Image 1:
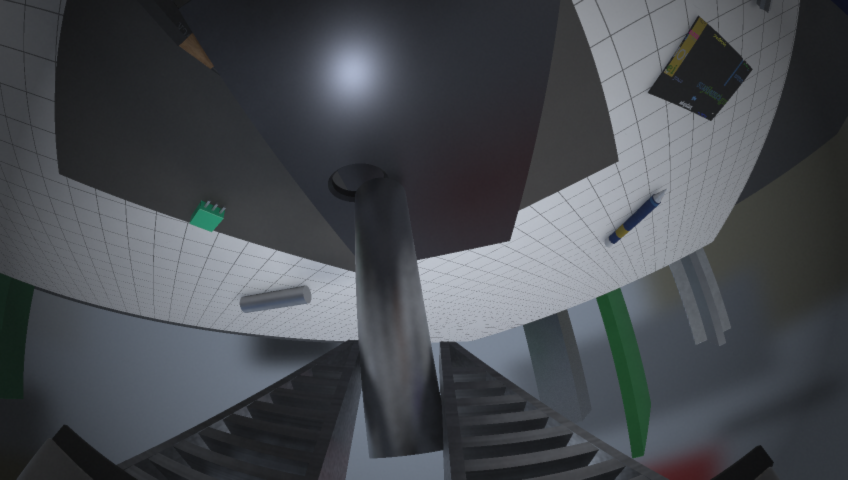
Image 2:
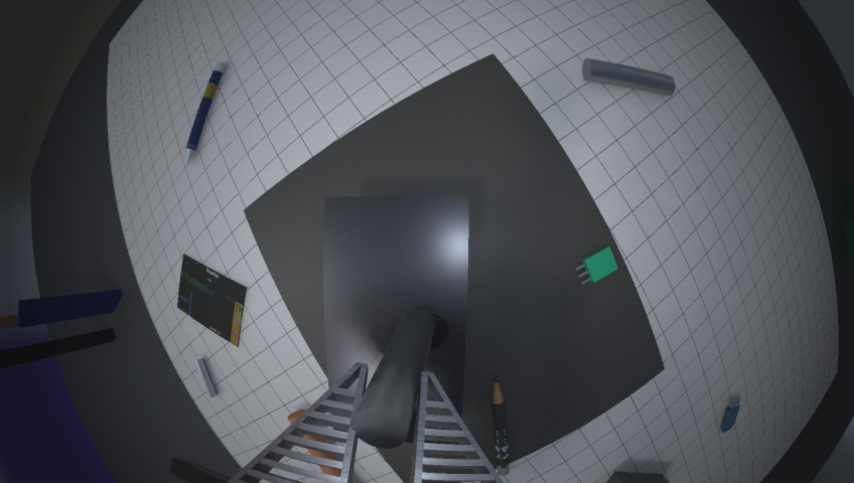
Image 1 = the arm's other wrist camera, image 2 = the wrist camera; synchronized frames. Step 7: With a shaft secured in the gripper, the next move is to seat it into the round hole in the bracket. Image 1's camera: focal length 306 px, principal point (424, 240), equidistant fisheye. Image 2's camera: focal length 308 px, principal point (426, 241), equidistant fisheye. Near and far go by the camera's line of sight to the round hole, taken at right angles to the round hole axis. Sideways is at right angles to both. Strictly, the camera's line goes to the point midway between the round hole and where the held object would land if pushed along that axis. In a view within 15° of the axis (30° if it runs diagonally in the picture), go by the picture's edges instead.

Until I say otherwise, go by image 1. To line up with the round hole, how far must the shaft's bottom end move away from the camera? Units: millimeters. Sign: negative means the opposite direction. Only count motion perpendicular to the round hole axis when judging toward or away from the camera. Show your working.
Image 1: tip at (380, 197), round hole at (358, 184)
Image 2: tip at (418, 322), round hole at (430, 332)
Let g be the gap along the axis, d the offset away from image 1's camera, and s the offset to the right in image 1
s ≈ 6.9 mm
In image 1 it looks 4.8 mm out along the axis: 0.78 g + 0.62 d - 0.03 s = 4.8
In image 2 it looks -2.6 mm out along the axis: 0.29 g - 0.95 d + 0.09 s = -2.6
Solving: g = 3.0 mm, d = 4.3 mm
So: -4.3

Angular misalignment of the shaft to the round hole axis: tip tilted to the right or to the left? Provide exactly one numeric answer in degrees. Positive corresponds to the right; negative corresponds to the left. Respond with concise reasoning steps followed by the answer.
Tip at (380, 197)
50 mm back along its center line: (394, 341)
If it were straight, that would be at (399, 350)
The difference has a component of 5.3 px to the left
At about 3.91 px/mm, that's 5.3 / 3.91 = 1.4 mm
Its rear end leans asin(1.4 / 50) = 2° that way, so its tip points to the right
So: 2

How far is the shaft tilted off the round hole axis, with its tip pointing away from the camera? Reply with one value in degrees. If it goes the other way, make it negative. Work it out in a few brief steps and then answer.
If it were straight, the shaft would be seen about 54° from end-on
It's seen about 43° from end-on
Its rear end leans 54 - 43 = 11° nearer to the camera, so its tip points further from the camera
So: 11

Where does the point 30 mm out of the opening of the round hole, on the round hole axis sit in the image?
(364, 269)

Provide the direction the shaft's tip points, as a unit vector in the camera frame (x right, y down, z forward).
[-0.15, -0.77, 0.62]

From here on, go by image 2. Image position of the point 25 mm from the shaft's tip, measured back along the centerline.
(409, 346)

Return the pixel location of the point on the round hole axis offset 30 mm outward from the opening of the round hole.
(423, 351)

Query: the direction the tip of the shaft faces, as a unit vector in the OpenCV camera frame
[0.13, -0.18, 0.98]

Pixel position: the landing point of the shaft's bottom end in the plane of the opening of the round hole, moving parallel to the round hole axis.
(419, 321)

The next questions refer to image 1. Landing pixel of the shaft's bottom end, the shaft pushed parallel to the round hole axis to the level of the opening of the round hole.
(379, 190)

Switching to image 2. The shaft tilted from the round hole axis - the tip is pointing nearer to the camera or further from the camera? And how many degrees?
11° nearer

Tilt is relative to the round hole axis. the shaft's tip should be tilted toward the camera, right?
no

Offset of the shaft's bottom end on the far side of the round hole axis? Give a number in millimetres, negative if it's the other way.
-3.1
